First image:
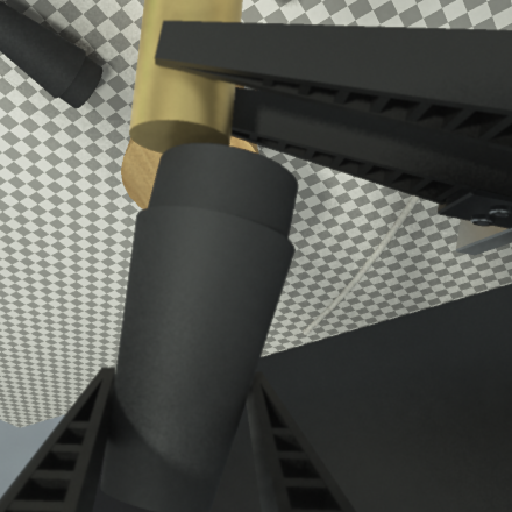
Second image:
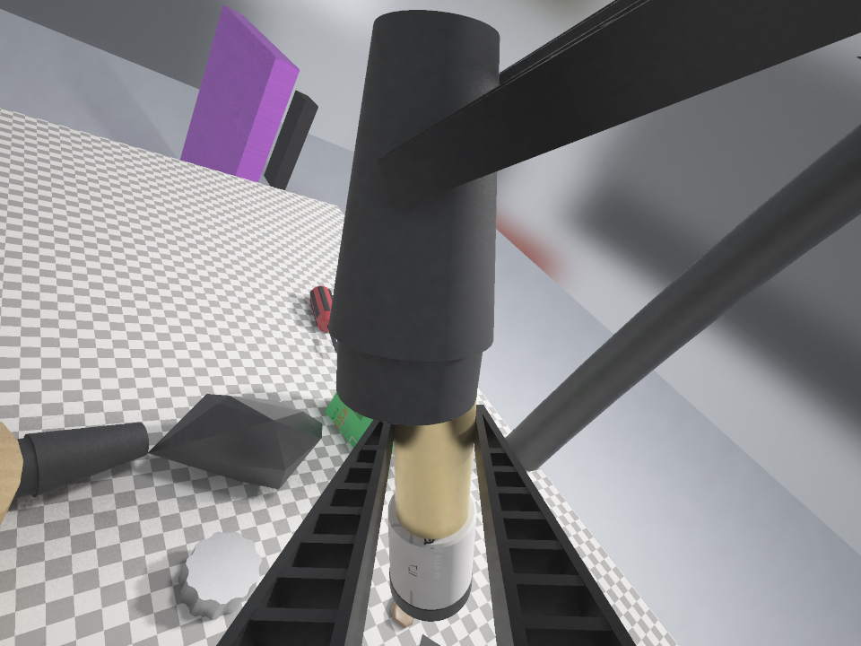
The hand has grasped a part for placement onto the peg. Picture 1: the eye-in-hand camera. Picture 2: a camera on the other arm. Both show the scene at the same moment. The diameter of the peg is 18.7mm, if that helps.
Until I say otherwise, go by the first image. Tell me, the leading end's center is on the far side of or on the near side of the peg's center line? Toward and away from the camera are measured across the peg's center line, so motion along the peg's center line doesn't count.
far side

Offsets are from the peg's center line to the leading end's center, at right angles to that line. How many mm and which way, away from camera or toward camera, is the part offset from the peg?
5.2 mm away from the camera.

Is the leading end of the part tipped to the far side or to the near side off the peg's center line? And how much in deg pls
far side, 4 degrees

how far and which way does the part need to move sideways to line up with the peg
9.8 mm left

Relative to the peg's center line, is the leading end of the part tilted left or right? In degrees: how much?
right, 7 degrees

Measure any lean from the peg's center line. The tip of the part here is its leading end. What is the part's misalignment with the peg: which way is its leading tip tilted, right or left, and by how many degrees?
Right, 7 degrees

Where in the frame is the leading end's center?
(228, 175)

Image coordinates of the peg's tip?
(179, 139)

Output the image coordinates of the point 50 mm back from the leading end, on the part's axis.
(168, 439)

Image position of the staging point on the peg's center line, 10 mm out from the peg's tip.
(174, 192)

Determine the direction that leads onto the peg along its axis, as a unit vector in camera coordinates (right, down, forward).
[0.10, -0.99, 0.14]

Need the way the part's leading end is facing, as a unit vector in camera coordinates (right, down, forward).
[0.22, -0.95, 0.21]

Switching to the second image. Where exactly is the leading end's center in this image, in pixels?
(406, 389)

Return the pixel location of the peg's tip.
(434, 380)

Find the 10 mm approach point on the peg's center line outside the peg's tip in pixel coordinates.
(435, 340)

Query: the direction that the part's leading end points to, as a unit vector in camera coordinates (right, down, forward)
[-0.09, 0.95, 0.31]

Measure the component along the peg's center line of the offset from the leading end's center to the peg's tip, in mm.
4.2 mm

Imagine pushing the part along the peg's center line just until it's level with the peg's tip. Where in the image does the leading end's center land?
(407, 406)

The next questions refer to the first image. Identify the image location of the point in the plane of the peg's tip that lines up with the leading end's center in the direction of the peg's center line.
(230, 154)

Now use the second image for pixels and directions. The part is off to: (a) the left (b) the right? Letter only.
a

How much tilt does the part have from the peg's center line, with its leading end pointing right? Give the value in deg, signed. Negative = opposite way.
-5

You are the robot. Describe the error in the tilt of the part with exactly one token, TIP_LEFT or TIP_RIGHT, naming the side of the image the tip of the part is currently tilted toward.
TIP_LEFT
